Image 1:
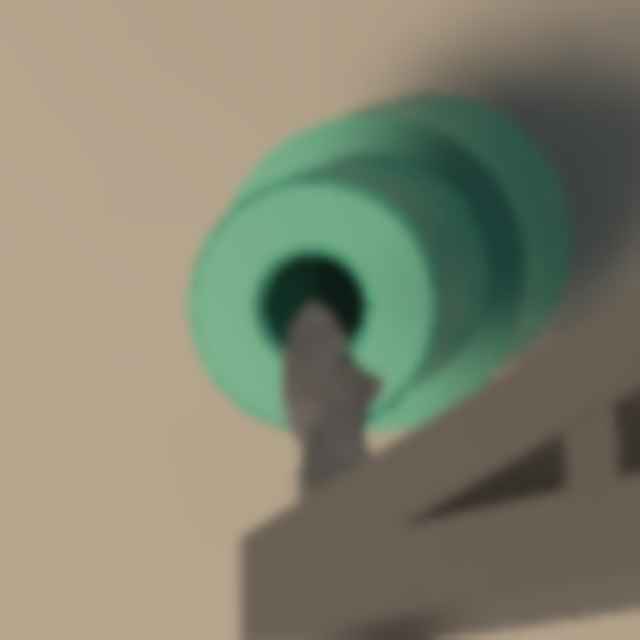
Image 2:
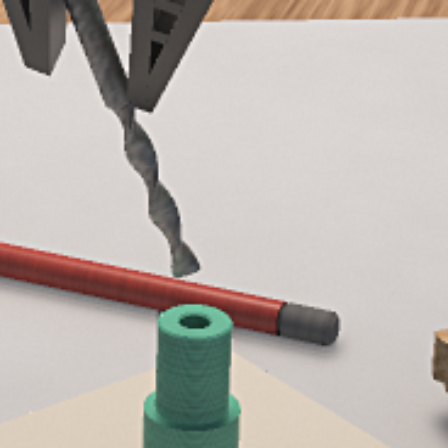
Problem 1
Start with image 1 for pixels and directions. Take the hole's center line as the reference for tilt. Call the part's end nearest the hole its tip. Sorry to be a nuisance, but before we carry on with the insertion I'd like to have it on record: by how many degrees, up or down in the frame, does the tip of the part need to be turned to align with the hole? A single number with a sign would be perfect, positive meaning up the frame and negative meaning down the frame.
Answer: -15.6°
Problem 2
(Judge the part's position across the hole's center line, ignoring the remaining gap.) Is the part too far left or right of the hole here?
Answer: right
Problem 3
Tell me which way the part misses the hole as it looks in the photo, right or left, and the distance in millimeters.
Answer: Right, 2.4 millimeters
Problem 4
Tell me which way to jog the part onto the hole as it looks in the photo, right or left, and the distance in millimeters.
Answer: Left, 2.4 millimeters
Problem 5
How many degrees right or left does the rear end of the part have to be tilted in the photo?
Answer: 14.0° left.
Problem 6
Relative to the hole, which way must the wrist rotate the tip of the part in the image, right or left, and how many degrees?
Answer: Right, 14.0 degrees
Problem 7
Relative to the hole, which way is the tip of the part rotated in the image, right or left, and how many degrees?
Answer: Left, 14.0 degrees
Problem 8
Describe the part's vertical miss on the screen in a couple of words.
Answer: Too far down
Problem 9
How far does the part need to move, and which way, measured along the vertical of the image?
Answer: 0.9 mm toward the top
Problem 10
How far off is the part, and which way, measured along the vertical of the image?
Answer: 0.9 mm toward the bottom
